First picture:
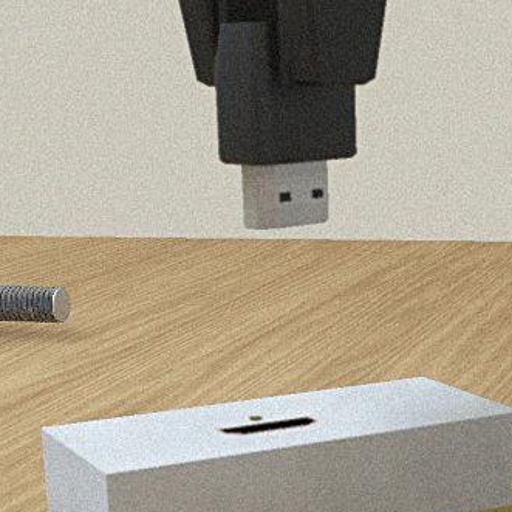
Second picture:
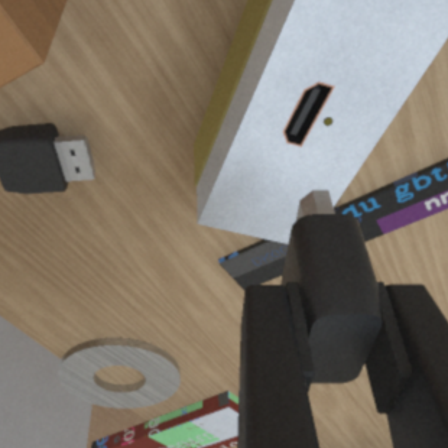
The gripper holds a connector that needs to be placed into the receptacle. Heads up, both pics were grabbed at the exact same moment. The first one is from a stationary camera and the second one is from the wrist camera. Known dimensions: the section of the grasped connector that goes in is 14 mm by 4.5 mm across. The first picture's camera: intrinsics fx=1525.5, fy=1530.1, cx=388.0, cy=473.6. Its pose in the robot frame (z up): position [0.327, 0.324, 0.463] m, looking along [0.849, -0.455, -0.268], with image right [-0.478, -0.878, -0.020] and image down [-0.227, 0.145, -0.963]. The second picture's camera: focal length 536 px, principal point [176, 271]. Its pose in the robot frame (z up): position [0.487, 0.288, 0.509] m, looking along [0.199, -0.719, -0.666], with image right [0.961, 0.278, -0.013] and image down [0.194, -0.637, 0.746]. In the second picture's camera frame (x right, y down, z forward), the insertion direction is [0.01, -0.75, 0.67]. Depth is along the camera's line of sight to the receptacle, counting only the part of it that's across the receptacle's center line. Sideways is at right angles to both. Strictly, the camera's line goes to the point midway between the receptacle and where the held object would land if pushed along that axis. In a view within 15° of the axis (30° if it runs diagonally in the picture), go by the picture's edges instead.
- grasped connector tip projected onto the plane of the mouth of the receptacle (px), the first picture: [299, 426]
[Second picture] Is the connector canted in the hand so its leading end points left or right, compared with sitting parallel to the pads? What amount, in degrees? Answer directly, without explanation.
0°
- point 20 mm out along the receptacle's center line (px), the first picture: [264, 292]
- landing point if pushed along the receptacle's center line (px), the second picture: [287, 125]
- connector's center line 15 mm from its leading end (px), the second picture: [322, 284]
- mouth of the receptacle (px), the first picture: [270, 426]
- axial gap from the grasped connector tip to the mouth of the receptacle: 29.6 mm
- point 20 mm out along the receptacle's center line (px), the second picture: [321, 174]
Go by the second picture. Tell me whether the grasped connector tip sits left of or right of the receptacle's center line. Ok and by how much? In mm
left, 4.1 mm
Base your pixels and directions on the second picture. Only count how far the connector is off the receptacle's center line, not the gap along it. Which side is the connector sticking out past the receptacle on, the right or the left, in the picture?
left
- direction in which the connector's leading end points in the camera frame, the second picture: [0.01, -0.75, 0.67]
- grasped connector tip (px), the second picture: [308, 220]
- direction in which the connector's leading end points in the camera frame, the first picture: [0.02, 0.96, 0.27]
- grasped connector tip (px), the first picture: [291, 224]
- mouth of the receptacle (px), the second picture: [305, 114]
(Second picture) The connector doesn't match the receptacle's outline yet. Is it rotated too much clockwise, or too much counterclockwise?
It's rotated too much counterclockwise.
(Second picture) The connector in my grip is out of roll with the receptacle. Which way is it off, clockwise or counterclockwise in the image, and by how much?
Counterclockwise, by 17°.
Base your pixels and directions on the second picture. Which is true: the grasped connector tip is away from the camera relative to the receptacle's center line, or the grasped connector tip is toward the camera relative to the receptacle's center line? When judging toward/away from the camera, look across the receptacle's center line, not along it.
away
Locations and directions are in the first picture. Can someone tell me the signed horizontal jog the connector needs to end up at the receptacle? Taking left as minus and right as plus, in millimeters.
-4.2 mm
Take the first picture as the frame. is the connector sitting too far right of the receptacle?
yes
